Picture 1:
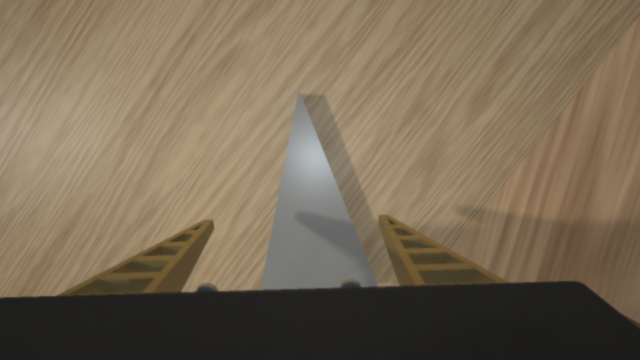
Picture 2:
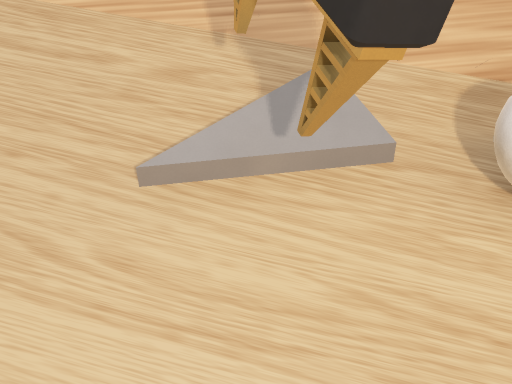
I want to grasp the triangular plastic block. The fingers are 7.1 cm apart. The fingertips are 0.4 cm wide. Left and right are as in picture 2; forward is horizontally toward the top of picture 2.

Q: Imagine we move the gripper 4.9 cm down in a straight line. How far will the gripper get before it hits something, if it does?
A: About 4.5 cm
